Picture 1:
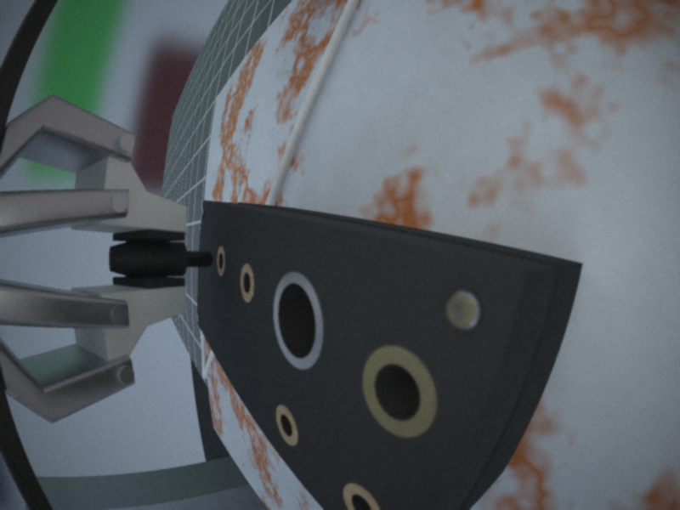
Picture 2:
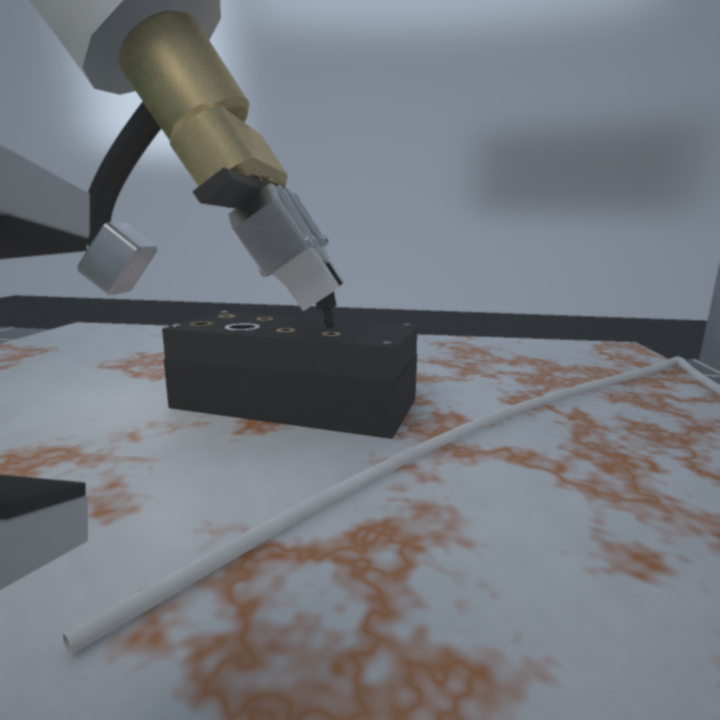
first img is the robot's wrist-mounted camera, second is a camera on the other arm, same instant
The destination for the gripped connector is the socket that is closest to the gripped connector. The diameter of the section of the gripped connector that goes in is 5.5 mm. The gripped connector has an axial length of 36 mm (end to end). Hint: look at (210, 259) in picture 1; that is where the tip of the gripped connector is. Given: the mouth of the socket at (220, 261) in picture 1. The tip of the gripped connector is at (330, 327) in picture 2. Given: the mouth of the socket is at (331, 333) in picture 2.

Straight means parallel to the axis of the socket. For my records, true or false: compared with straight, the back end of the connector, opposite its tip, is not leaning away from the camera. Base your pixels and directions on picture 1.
True
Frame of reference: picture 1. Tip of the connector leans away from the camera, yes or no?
Yes
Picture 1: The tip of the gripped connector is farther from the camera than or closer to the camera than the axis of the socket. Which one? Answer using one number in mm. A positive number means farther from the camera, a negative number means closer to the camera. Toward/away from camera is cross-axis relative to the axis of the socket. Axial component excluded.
-0.3
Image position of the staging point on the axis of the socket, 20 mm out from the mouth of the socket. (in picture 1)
(165, 260)
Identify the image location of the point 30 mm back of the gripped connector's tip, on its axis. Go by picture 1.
(127, 259)
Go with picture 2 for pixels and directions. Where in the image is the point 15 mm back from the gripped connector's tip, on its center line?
(325, 300)
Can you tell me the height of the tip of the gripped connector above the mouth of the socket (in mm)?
3.8 mm
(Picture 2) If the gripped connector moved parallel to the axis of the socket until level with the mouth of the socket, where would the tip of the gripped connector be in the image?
(330, 334)
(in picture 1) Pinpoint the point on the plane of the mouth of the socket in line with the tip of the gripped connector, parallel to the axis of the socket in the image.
(221, 259)
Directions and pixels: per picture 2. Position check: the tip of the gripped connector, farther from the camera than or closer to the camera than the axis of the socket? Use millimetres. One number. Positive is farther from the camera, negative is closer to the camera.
-0.5
